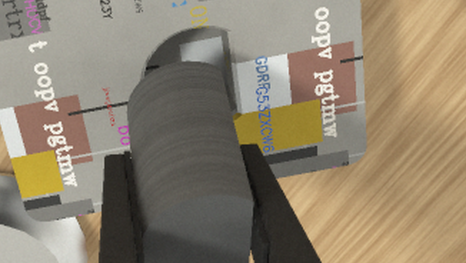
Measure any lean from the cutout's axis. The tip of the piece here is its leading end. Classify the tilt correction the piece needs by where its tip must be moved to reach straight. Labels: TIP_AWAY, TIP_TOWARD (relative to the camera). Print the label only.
TIP_AWAY
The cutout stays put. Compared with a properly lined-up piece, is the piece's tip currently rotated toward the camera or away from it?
The tip is rotated 6.5° toward the camera.
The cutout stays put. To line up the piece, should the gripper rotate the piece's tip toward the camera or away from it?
Rotate the tip 6.5° away from the camera.
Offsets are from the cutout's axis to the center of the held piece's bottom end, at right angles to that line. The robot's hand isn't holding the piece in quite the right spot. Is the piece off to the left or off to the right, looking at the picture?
It's off to the left.
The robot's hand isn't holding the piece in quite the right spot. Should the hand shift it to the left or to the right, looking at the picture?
It should shift it to the right.
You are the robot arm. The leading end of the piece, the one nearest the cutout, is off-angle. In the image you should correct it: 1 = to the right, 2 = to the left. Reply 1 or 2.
2
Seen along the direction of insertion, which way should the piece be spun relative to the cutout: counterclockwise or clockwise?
It should be spun counterclockwise.
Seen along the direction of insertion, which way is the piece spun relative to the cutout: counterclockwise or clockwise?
It's spun clockwise.
